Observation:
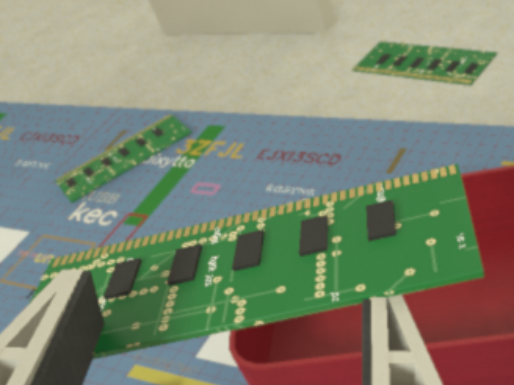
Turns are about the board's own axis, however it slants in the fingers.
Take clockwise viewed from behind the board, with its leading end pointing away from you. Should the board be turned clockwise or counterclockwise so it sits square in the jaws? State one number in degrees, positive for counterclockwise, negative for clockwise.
-15
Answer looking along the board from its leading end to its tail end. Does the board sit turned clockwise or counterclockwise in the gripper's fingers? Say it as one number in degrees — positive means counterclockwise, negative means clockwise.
-15
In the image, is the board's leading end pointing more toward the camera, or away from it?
away
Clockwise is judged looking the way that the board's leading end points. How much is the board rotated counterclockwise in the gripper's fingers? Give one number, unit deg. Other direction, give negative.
+15
